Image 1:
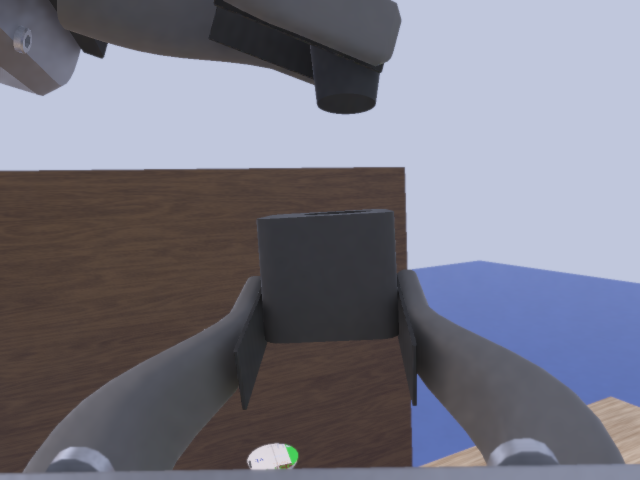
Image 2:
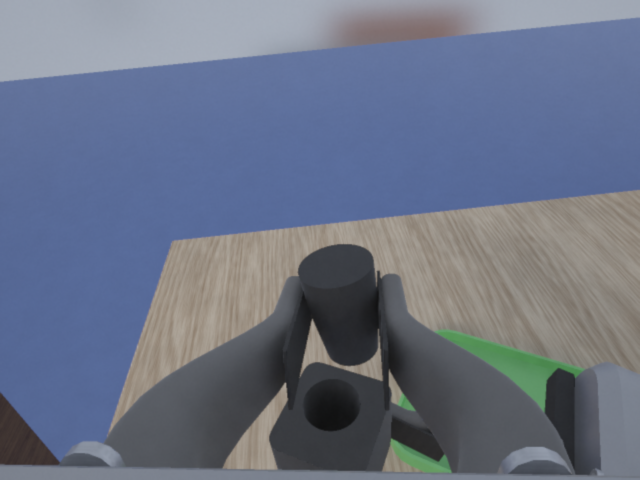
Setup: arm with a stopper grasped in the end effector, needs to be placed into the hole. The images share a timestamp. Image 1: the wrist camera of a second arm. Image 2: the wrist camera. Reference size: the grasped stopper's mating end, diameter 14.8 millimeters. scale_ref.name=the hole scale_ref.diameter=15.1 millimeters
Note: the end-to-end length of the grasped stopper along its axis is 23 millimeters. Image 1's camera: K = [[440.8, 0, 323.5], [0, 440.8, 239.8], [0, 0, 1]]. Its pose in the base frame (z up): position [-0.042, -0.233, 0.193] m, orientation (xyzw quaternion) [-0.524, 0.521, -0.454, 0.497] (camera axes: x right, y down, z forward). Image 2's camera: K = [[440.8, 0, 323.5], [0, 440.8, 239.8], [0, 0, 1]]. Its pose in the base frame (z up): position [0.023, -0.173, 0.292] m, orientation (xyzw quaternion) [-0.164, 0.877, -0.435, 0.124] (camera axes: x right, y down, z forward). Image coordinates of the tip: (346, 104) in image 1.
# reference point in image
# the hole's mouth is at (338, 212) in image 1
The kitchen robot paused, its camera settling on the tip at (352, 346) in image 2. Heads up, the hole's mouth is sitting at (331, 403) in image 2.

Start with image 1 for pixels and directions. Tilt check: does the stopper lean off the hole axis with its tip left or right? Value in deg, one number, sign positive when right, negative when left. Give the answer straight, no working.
-3
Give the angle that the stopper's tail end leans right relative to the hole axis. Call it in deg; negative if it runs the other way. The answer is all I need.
3
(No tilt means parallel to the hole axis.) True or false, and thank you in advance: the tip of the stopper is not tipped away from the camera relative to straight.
True
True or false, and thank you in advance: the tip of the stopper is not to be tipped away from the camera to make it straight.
False
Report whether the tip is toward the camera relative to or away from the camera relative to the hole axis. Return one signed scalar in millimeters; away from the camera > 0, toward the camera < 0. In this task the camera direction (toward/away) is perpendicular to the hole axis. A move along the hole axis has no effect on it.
-5.7
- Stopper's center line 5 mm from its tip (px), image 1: (346, 80)
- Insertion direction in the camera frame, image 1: [0.06, 0.99, 0.09]
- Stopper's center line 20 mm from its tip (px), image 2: (337, 276)
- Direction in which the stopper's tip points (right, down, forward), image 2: [0.19, 0.85, 0.50]
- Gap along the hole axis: 21.8 mm
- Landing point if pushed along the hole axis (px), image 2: (356, 401)
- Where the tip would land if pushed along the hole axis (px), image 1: (351, 212)
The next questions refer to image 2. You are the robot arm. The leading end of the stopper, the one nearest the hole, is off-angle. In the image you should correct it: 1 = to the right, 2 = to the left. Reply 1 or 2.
2
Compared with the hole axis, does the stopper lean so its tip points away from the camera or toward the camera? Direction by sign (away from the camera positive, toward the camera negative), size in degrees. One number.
-7
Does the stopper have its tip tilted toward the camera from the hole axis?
Yes
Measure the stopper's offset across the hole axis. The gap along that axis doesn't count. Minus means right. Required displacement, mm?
6.4 mm
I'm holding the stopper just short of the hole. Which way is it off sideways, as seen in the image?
Right.
